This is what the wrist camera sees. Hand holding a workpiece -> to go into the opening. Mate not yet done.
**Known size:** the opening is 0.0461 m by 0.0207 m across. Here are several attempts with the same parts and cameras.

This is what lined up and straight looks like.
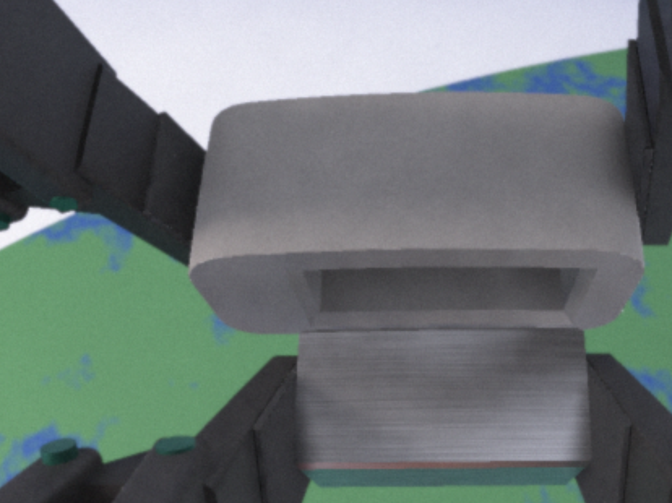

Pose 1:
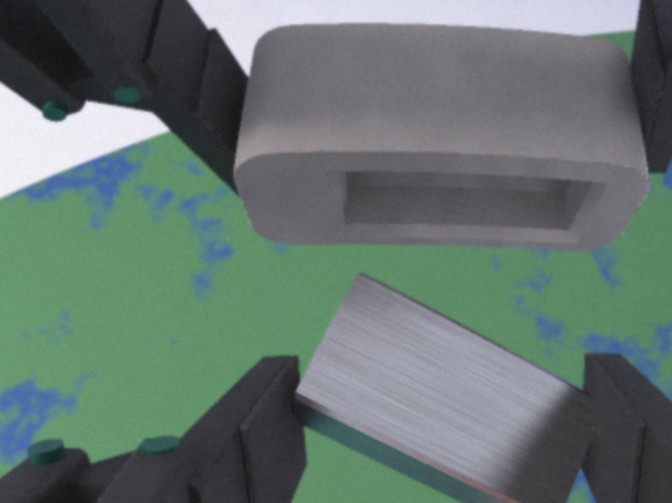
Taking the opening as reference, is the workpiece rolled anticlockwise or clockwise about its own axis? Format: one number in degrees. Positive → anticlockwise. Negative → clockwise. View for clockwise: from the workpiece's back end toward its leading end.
-12
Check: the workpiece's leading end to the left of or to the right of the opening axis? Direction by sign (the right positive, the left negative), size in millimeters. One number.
0.5
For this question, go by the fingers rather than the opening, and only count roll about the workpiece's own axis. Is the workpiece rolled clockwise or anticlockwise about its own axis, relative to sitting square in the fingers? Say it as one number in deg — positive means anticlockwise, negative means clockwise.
-17
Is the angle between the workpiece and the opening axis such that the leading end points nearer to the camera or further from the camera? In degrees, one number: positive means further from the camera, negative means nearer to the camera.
4
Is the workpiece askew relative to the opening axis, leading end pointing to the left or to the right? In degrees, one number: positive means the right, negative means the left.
24
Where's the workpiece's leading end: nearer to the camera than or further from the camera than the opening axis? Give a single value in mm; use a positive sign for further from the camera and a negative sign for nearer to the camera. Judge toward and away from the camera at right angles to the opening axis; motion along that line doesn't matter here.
-4.2
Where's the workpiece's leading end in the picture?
[468, 350]
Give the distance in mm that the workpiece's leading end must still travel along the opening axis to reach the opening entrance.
30.4 mm

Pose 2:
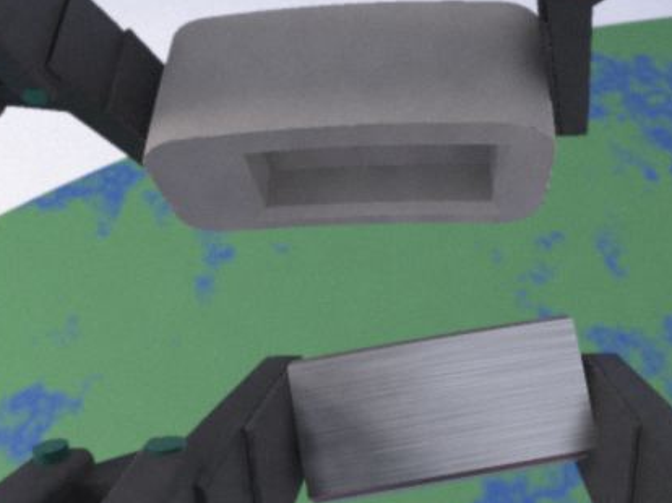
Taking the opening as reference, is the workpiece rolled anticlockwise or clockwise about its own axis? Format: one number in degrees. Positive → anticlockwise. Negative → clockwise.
0
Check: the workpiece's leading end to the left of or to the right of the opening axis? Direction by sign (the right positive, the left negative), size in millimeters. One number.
10.7
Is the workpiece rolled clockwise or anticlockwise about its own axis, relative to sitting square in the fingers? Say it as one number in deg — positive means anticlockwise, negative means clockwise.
-1
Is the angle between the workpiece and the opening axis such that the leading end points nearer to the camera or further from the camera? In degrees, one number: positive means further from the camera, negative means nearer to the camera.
-6
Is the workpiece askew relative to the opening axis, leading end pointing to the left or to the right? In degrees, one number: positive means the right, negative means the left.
-10
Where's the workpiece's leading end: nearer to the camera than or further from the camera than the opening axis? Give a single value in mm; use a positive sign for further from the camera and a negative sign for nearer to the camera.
-2.7
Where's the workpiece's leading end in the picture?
[430, 349]
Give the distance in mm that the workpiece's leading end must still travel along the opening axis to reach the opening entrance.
34.6 mm

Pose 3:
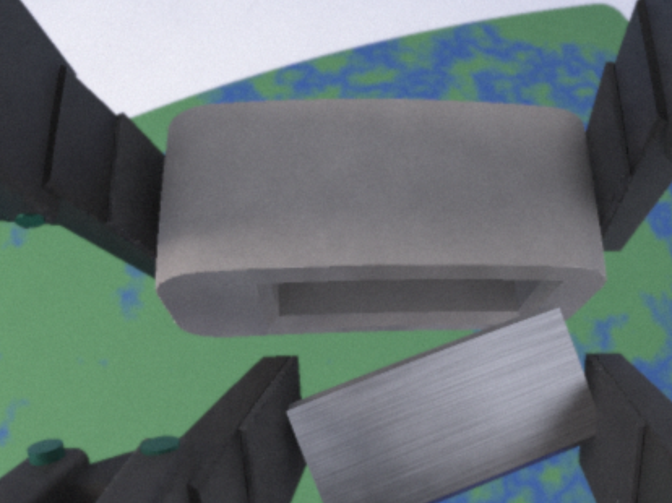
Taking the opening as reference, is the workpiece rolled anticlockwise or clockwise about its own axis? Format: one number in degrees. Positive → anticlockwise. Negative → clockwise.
5
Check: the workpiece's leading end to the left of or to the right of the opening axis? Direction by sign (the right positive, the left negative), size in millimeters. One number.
1.6
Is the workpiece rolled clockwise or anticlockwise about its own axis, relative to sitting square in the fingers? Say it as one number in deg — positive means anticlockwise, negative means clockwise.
-7
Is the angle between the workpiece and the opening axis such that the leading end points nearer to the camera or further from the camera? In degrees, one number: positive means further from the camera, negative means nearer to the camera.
-12
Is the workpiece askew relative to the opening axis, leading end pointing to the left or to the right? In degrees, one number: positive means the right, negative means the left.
-18
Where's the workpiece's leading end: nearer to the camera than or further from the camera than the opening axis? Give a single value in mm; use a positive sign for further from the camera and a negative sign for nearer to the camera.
-5.3
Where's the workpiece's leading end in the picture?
[417, 356]
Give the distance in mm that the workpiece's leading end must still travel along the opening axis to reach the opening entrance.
11.0 mm

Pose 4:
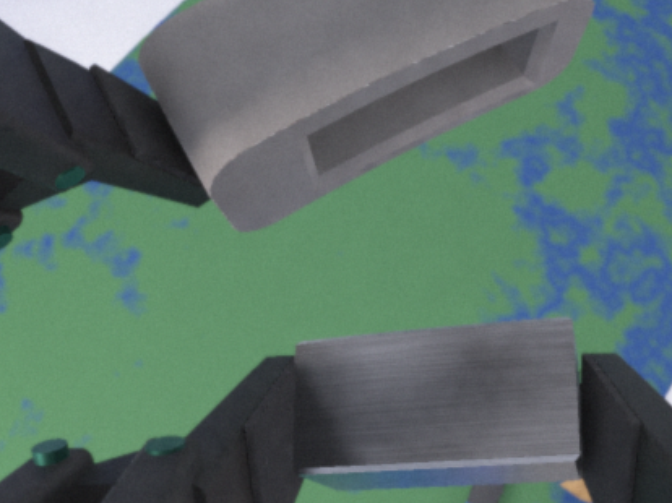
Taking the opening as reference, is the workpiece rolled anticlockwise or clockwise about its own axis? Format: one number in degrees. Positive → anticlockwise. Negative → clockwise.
13
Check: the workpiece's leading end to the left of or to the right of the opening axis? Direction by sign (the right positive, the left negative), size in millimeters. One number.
-20.6
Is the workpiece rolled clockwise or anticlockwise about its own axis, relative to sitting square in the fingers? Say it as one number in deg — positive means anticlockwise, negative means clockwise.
13
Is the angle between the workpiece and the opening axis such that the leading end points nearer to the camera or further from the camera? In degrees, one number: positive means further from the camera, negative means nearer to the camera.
19
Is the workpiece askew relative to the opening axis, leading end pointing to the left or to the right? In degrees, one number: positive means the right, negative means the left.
27
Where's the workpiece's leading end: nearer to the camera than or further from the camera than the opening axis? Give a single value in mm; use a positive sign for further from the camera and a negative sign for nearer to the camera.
-3.0
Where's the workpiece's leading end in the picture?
[441, 346]
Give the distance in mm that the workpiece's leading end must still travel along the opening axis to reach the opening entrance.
39.5 mm

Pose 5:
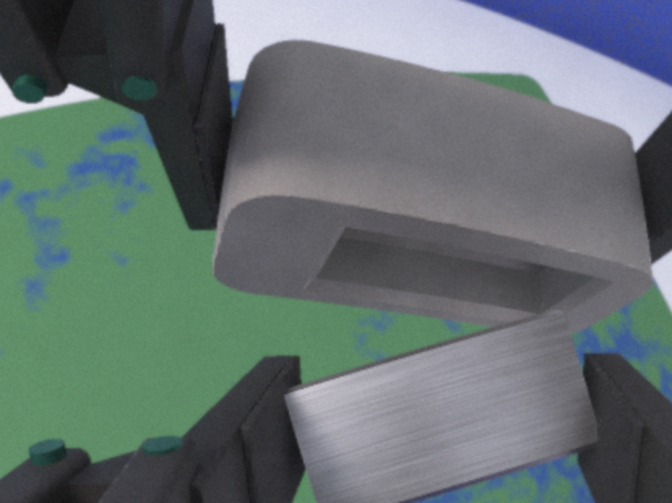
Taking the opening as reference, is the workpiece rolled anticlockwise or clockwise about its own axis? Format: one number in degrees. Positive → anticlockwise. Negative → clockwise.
23
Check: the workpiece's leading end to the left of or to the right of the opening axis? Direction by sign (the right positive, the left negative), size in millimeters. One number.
-6.2
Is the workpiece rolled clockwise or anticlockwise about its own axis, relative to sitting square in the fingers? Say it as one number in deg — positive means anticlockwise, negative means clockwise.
-2
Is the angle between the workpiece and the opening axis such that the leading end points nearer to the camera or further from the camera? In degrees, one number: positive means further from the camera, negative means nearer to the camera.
-15
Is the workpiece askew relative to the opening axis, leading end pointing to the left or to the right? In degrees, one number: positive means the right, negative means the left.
-16
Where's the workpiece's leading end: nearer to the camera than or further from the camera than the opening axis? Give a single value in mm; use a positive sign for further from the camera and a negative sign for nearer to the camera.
-2.1
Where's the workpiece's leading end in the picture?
[422, 353]
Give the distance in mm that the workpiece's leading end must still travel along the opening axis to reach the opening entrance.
13.7 mm

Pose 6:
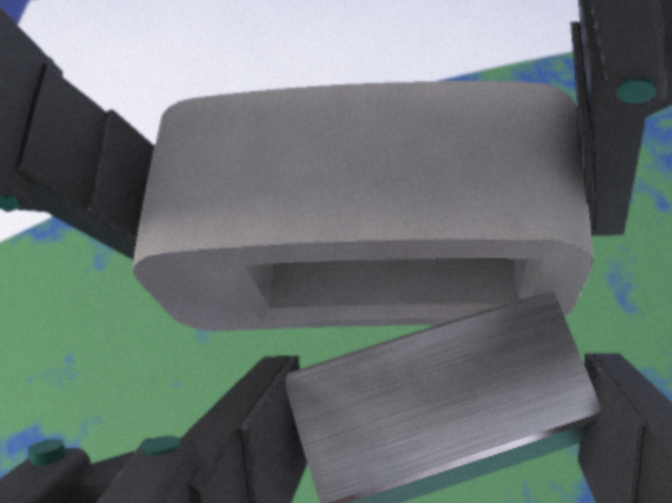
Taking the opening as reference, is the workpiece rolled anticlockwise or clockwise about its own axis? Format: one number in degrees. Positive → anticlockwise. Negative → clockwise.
0
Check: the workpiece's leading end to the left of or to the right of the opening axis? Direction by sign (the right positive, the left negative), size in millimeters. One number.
5.7
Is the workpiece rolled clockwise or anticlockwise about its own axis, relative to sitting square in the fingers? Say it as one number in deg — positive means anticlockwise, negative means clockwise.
0
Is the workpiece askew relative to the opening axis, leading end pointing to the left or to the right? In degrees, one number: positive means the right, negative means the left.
-18
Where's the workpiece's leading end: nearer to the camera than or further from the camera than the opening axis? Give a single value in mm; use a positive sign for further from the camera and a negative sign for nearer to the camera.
2.4
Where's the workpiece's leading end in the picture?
[420, 349]
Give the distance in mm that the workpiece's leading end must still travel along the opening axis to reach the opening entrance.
9.6 mm
